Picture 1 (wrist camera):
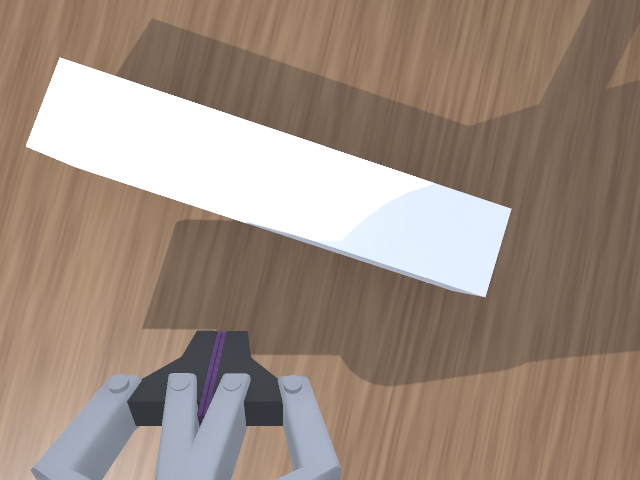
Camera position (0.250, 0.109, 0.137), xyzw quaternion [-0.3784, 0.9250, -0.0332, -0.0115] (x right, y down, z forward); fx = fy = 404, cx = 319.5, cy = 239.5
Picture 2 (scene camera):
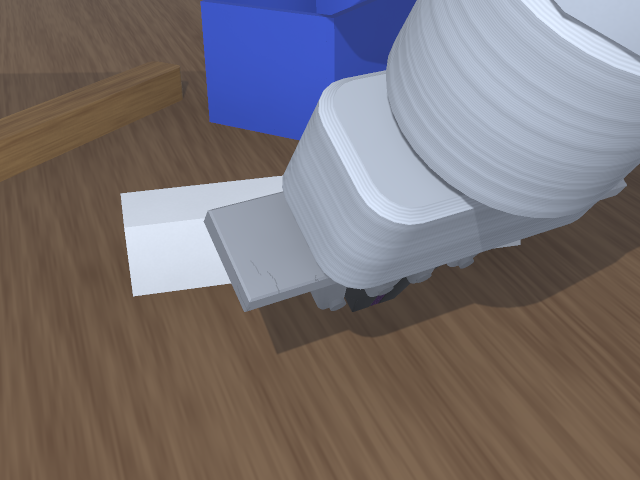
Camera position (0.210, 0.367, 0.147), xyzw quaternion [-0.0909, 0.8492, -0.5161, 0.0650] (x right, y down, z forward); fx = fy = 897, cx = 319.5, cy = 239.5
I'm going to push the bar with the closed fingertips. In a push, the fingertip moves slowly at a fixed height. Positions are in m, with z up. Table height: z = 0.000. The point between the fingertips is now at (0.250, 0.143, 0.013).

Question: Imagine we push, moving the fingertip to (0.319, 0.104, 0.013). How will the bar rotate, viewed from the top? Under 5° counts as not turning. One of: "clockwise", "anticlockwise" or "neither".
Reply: clockwise

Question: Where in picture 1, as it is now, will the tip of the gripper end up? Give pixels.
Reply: (153, 91)

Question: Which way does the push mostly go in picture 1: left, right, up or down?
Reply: up

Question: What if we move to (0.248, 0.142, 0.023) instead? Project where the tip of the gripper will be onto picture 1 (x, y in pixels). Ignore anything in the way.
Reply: (224, 350)

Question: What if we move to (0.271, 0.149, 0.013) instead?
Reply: (158, 309)
